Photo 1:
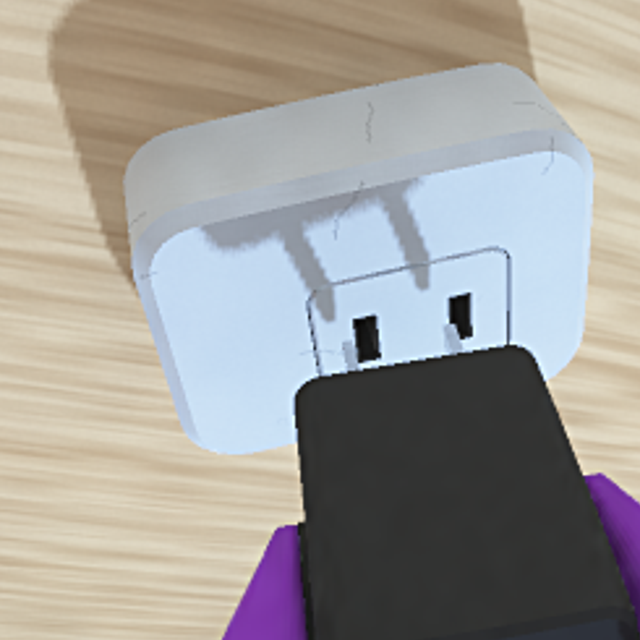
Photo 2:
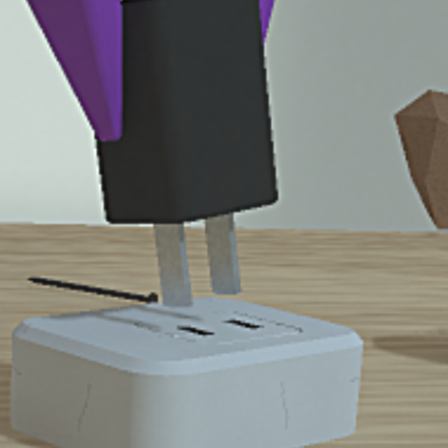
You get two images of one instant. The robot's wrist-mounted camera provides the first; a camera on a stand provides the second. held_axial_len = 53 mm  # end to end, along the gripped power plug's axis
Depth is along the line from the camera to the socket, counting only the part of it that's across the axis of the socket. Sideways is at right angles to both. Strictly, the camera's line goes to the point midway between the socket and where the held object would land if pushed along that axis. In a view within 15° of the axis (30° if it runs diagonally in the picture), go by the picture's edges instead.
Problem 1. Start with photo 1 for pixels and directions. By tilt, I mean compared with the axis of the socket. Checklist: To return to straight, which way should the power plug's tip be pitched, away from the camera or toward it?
The tip should be pitched 9° toward the camera.
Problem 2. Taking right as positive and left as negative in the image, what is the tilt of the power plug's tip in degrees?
4°
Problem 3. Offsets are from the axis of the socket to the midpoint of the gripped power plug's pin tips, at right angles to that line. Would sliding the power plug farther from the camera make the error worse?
No
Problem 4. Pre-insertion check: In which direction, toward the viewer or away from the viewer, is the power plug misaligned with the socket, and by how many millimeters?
Toward the viewer, 2.2 mm
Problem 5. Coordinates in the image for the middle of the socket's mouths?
(414, 328)
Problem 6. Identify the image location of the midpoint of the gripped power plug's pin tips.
(400, 351)
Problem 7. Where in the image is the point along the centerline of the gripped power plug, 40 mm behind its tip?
(458, 596)
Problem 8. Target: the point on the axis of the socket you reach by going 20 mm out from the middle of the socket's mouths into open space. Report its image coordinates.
(459, 440)
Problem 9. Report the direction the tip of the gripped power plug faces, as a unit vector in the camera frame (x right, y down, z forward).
[0.00, -0.60, 0.80]
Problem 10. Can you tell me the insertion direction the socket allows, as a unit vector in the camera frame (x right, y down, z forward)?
[-0.13, -0.68, 0.72]
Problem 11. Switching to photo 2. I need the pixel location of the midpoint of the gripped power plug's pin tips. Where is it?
(203, 300)
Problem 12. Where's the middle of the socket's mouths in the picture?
(219, 327)
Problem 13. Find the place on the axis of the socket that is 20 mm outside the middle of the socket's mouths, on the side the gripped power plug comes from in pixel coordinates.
(226, 219)
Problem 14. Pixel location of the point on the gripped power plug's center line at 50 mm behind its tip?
(170, 16)
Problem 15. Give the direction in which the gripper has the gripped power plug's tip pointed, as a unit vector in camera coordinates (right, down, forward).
[0.11, 0.95, 0.30]
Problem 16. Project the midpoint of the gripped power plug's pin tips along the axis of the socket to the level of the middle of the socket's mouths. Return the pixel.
(201, 327)
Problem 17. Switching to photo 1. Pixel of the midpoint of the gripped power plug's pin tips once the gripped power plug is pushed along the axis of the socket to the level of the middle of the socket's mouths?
(390, 324)
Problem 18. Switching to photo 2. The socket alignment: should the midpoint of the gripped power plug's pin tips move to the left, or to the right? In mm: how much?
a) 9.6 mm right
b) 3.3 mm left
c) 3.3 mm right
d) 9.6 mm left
c
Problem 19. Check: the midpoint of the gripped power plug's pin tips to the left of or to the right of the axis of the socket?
left
